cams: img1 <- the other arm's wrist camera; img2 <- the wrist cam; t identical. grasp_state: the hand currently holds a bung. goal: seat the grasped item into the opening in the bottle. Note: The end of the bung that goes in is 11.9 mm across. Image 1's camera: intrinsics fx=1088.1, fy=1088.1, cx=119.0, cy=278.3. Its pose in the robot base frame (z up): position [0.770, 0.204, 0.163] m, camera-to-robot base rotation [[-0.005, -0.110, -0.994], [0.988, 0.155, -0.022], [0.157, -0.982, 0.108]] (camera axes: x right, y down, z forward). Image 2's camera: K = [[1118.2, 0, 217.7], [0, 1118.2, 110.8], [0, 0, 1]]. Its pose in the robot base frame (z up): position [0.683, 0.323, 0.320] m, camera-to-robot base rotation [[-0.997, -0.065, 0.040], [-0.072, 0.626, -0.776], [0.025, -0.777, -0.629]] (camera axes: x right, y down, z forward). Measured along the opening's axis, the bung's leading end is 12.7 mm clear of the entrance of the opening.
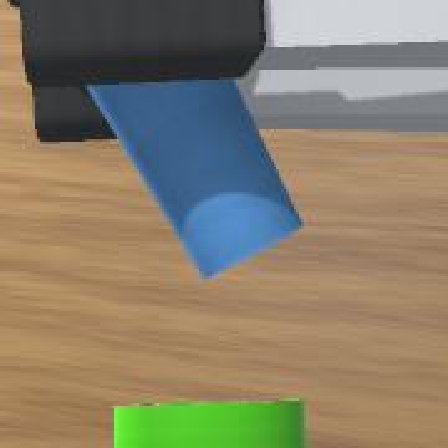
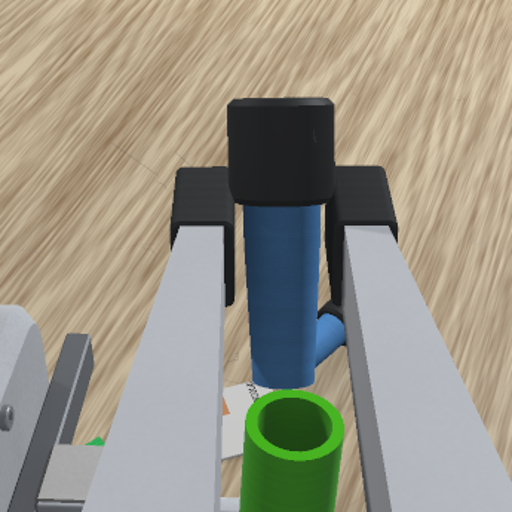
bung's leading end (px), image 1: x=253, y=253
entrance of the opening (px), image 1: x=208, y=402
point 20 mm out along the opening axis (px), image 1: x=198, y=177
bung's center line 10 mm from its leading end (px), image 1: x=198, y=151
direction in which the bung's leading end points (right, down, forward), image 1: [0.47, 0.88, -0.02]
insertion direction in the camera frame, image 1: [0.03, 0.99, -0.11]
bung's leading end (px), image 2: x=283, y=381
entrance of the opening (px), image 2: x=294, y=423
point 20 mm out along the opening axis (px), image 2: x=303, y=328
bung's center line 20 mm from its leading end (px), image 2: x=282, y=254
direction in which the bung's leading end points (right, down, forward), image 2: [0.01, 1.00, 0.03]
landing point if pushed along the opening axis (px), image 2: x=278, y=440
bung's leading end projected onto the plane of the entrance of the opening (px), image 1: x=260, y=401
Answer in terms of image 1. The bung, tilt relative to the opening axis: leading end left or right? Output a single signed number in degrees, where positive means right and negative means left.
+26
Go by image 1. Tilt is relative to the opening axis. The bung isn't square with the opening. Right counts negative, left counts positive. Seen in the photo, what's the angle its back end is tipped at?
26°
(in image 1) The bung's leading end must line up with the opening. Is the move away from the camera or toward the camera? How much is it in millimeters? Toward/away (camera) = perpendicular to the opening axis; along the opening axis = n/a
2 mm away
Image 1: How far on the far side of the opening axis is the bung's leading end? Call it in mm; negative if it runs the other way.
-2
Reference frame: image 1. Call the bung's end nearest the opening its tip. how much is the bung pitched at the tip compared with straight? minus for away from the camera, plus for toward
-8°
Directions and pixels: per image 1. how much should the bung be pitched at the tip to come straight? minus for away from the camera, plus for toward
+8°
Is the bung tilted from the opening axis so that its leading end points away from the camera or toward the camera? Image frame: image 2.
toward
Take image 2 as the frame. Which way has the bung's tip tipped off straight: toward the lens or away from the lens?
Toward the lens, by 26°.
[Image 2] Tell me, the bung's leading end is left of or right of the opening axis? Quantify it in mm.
2 mm left
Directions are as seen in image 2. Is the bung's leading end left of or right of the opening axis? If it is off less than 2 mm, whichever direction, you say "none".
left
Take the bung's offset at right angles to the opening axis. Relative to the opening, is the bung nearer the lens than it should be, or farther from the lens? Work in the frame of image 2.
Nearer
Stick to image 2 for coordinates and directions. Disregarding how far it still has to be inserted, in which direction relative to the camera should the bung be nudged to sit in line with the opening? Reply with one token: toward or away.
away
